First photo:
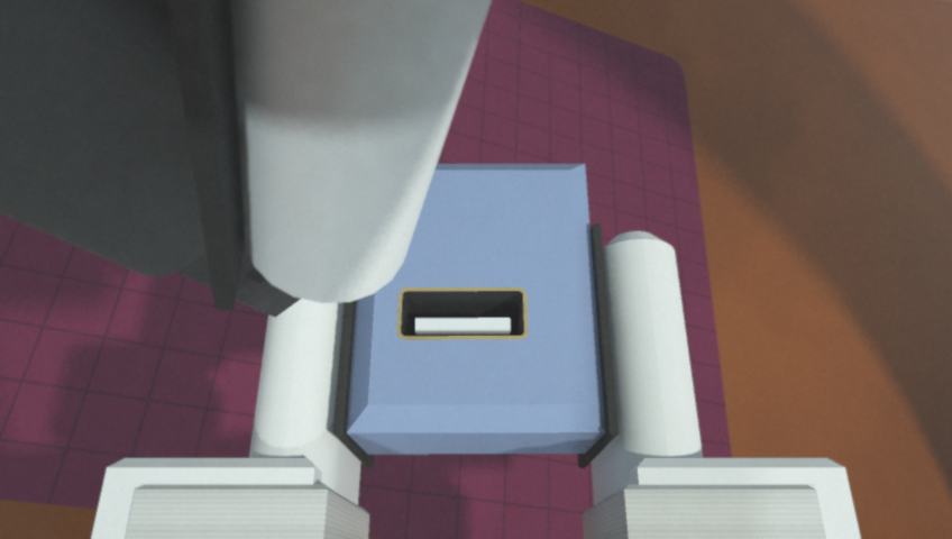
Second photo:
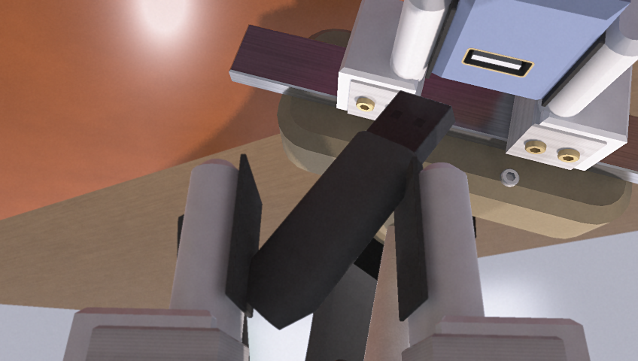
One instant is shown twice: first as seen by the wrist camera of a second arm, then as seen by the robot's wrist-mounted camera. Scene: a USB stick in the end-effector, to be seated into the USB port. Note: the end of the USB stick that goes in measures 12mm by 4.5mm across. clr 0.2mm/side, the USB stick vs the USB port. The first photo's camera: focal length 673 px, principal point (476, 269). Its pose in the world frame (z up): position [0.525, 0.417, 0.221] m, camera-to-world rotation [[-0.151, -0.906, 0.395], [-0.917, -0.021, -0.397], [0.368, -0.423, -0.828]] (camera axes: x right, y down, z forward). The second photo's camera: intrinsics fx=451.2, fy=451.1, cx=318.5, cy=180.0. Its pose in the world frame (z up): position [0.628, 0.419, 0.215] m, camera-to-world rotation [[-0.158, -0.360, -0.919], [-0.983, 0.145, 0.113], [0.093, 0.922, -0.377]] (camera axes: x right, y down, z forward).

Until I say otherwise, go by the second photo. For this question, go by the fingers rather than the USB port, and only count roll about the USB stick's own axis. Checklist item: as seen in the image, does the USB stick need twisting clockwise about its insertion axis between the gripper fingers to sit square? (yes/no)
Yes

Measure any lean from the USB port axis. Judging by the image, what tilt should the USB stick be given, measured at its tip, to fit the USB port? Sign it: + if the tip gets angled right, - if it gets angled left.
-22°

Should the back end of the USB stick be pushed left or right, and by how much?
Right, 22°

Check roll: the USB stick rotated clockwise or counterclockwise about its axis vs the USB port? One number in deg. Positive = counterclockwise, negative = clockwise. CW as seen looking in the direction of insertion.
28

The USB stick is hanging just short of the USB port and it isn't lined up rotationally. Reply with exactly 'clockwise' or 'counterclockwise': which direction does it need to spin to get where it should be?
clockwise
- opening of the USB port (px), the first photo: (462, 313)
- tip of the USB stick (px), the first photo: (323, 258)
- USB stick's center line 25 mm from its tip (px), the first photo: (43, 79)
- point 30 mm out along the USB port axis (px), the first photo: (453, 143)
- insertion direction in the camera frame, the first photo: [0.00, 0.40, 0.92]
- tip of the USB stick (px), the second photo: (427, 104)
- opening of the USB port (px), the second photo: (496, 62)
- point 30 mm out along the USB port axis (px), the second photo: (470, 201)
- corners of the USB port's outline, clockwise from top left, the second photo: (469, 48), (533, 63), (523, 76), (462, 62)
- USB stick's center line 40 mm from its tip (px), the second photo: (295, 268)
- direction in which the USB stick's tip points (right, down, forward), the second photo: [0.63, -0.75, 0.23]
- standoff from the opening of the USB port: 13.1 mm
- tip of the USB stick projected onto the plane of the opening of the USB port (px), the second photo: (441, 49)
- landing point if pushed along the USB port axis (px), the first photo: (350, 311)
